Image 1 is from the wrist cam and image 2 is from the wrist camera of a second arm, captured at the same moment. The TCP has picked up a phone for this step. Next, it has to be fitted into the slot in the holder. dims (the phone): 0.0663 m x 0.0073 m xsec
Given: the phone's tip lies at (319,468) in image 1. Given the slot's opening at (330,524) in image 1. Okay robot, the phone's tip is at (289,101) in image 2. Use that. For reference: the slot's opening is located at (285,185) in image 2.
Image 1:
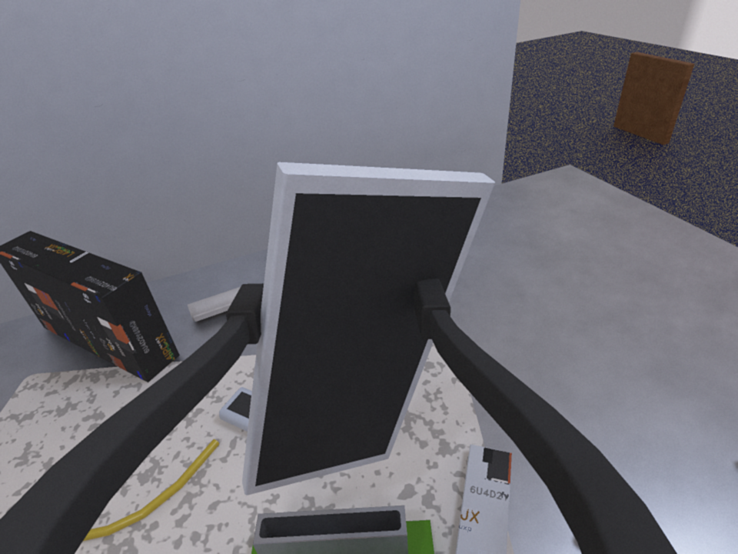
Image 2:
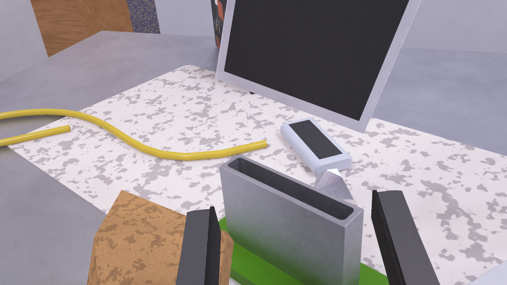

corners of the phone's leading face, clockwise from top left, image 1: (241,479), (383,445), (389,458), (244,496)
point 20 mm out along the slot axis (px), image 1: (324,503)
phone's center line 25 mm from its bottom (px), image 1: (329,432)
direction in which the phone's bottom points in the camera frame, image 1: [-0.21, 0.82, 0.54]
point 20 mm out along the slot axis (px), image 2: (283,148)
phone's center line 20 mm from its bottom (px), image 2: (301,59)
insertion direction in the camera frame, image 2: [0.07, 0.86, 0.51]
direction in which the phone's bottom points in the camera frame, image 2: [-0.18, 0.76, 0.63]
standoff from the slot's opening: 41.4 mm
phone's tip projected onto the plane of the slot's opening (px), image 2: (292,181)
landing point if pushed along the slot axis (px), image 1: (331,514)
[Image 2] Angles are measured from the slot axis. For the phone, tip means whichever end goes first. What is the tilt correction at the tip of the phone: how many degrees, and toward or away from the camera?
8.4° toward the camera
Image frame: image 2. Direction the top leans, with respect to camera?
Toward the camera.
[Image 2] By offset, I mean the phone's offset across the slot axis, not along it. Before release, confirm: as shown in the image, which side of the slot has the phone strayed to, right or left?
Right
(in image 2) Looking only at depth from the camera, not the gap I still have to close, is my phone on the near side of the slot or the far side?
It's on the far side.
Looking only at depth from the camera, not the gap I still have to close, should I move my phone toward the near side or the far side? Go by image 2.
Toward the near side.
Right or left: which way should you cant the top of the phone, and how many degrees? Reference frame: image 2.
Left, 14.8 degrees
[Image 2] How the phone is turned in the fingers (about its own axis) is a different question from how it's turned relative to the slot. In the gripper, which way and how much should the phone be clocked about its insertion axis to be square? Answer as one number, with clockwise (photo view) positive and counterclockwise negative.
21.8°
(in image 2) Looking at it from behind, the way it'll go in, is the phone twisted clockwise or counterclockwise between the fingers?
counterclockwise
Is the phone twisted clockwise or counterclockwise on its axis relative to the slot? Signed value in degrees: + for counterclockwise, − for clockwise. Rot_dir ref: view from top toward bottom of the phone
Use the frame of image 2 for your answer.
+21.9
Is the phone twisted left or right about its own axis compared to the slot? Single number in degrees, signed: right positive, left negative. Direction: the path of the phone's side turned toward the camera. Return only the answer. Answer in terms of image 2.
+21.9
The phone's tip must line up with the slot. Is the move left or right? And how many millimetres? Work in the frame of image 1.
left, 1.8 mm
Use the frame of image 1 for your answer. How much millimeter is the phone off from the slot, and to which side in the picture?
1.8 mm to the right
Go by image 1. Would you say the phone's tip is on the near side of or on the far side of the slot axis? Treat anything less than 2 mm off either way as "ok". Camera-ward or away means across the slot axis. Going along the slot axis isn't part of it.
far side
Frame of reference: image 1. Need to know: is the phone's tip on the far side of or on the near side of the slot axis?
far side
